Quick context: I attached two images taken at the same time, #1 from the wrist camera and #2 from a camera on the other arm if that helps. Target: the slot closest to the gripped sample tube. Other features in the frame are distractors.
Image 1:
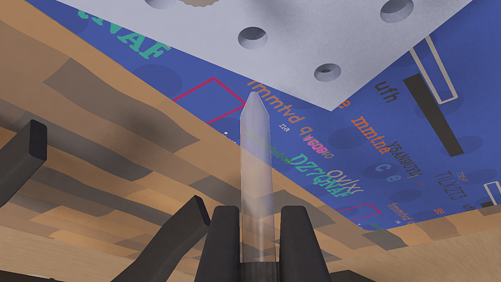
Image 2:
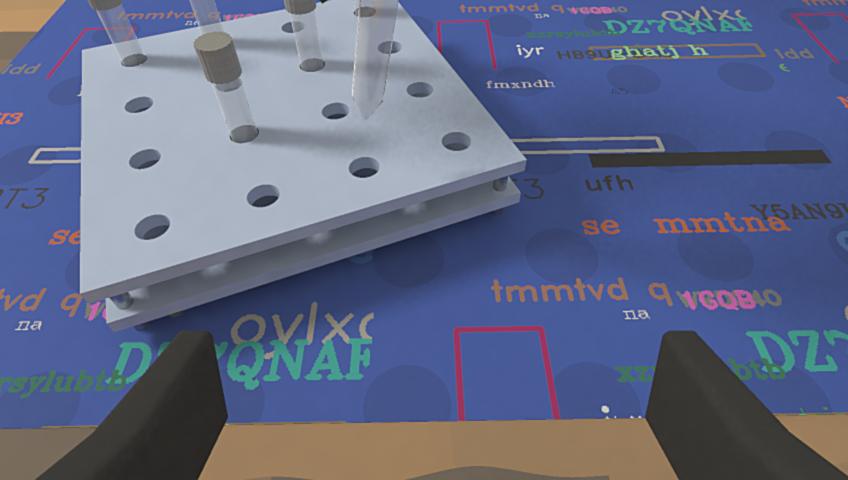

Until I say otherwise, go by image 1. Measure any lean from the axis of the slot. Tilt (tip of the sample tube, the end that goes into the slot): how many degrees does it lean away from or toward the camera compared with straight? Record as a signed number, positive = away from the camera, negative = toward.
-13°
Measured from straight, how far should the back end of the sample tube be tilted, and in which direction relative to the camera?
13°, toward the camera
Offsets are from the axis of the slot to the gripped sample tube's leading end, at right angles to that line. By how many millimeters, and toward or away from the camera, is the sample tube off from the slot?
3.3 mm away from the camera.
